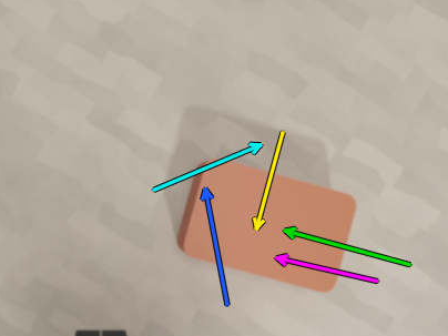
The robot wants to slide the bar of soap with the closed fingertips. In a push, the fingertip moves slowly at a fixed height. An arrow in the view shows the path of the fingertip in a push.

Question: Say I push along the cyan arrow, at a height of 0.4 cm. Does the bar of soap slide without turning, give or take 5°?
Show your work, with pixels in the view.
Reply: The push goes from (154, 189) to (260, 145).
In the view, it goes mostly right.
The center of mass is at (262, 224). Projected to the push's height, it's at (257, 223).
The push's line passes above the center of mass.
Pushing right, above the center of mass, turns it clockwise.
Answer: No
